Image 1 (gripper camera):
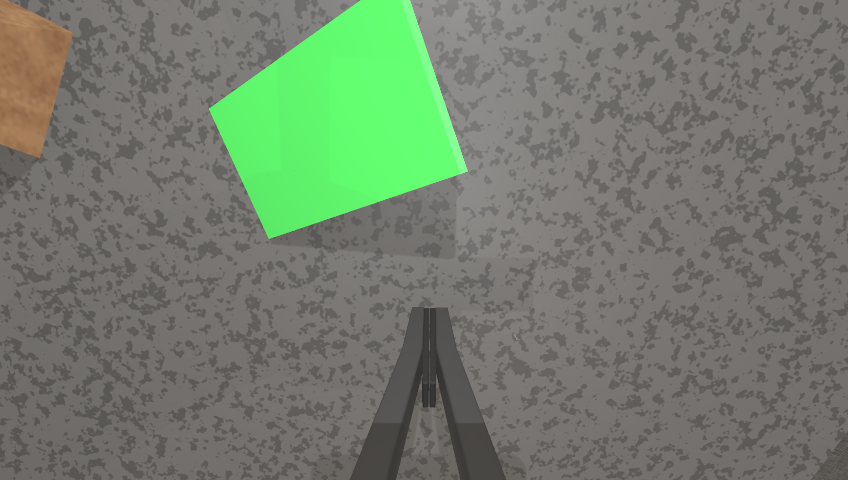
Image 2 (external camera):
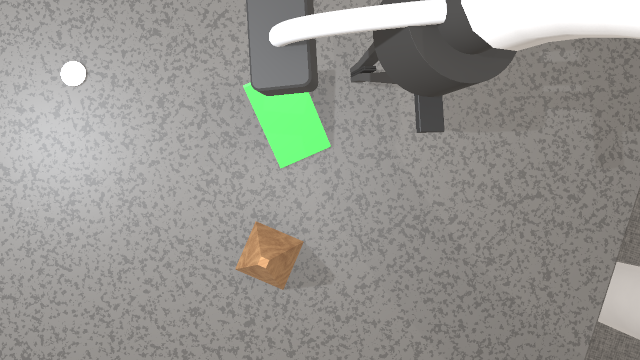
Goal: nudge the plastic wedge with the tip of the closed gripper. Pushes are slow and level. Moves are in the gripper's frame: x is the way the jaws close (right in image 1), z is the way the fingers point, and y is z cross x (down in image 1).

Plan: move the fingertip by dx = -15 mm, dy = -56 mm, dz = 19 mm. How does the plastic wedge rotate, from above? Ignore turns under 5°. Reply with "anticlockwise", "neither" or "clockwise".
anticlockwise
